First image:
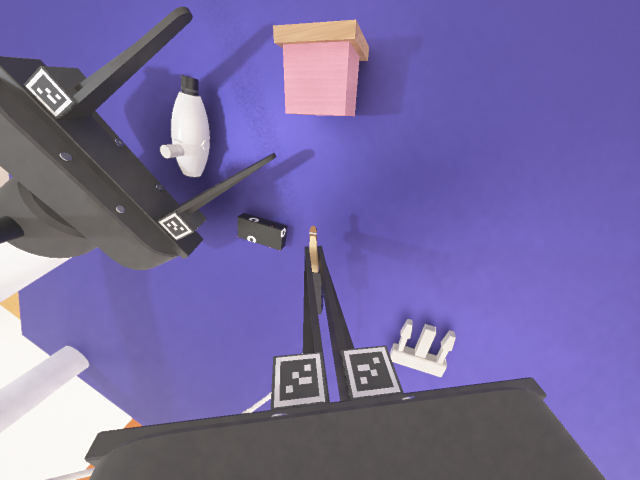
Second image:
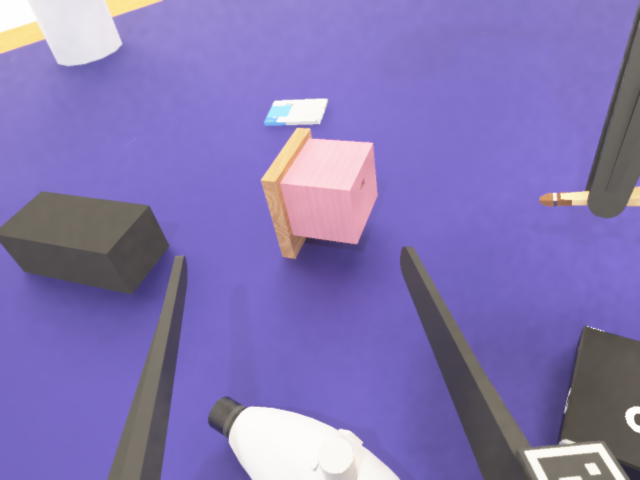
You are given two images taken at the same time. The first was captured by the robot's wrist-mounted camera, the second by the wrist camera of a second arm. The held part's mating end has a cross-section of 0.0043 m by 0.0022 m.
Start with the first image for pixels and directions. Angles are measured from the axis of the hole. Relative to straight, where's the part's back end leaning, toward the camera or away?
It's leaning toward the camera.
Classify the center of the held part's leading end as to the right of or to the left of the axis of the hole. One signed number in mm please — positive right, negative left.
-0.9
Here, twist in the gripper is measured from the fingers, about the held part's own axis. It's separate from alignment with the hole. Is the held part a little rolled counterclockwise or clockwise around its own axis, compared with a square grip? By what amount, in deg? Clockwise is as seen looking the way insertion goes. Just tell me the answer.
Counterclockwise, 18°
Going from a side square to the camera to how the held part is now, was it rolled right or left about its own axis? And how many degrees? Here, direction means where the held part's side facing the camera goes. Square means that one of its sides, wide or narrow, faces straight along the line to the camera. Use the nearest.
Hard to tell from this view: somewhere between 45° left and 19° right. I'd look again from closer, or from another side.
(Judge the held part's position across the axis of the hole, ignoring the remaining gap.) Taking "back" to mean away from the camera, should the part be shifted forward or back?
back
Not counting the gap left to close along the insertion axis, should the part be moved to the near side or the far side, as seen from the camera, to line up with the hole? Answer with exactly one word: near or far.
far
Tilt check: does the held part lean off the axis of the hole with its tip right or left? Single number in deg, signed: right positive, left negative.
-1
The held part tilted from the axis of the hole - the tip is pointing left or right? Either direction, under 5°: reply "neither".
neither
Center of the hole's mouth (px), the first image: [316, 114]
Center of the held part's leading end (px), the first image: [313, 225]
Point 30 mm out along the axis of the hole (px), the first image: [315, 177]
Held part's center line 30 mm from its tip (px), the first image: [313, 271]
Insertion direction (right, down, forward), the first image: [0.03, -0.89, -0.45]
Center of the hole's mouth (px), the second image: [362, 184]
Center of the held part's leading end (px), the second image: [539, 200]
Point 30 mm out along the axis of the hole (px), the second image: [447, 193]
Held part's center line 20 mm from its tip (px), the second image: [612, 197]
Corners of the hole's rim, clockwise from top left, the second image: [364, 177], [364, 183], [361, 191], [360, 185]
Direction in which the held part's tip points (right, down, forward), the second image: [-0.92, 0.01, 0.39]
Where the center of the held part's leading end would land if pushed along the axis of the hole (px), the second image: [361, 182]
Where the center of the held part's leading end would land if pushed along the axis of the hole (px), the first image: [314, 114]
